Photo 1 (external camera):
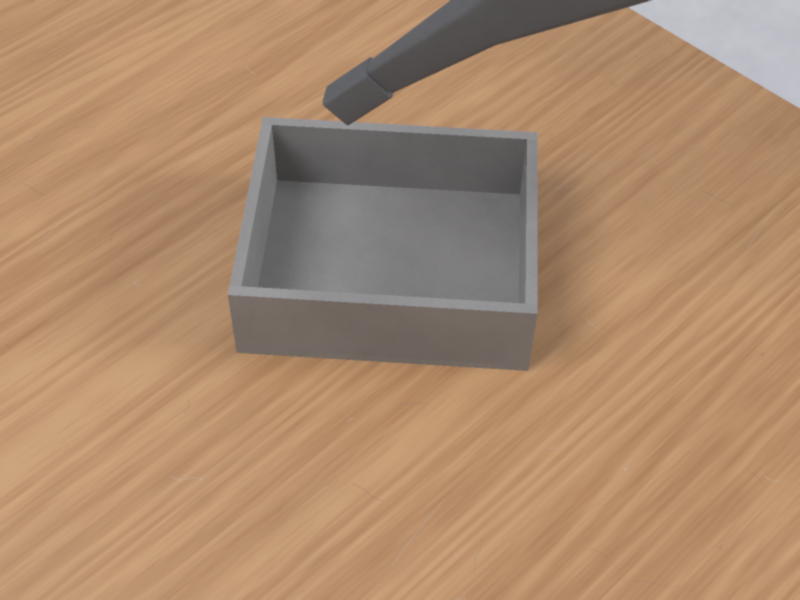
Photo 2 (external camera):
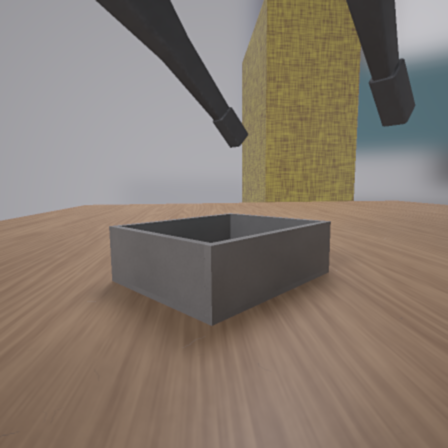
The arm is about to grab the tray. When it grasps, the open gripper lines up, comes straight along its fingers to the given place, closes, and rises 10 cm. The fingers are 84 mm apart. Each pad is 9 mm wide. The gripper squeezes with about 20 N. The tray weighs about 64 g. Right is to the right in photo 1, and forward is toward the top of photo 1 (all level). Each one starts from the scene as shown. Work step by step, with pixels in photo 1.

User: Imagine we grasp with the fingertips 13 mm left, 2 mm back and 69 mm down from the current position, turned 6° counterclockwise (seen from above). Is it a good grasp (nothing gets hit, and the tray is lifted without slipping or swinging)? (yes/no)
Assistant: Open fingertips: (319, 239) and (338, 85)
Their height above the table: 15 mm
Way in: clear.
The fingers overlap it by 30 mm from their tips.
Width at the pads: 3 mm
Once gripped, the pads press on it head-on.
Weight: about 64 g
Center of mass: (391, 248)
The pads can hold that.
Answer: yes

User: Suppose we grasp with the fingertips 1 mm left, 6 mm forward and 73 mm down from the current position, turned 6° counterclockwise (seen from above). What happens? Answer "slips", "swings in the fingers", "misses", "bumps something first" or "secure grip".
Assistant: Open fingertips: (355, 231) and (370, 80)
Their height above the table: 11 mm
Way in: clear.
The fingers overlap it by 36 mm from their tips.
Width at the pads: 4 mm
Once gripped, the pads press on it head-on.
Weight: about 64 g
Center of mass: (391, 248)
The pads can hold that.
Answer: secure grip

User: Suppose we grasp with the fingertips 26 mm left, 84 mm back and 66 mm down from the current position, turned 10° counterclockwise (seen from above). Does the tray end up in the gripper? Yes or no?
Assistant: Open fingertips: (289, 231) and (282, 425)
Their height above the table: 18 mm
Way in: clear.
The fingers overlap it by 26 mm from their tips.
Width at the pads: 5 mm
Once gripped, the pads press on it head-on.
Weight: about 64 g
Center of mass: (391, 248)
The pads can hold that.
Answer: Yes
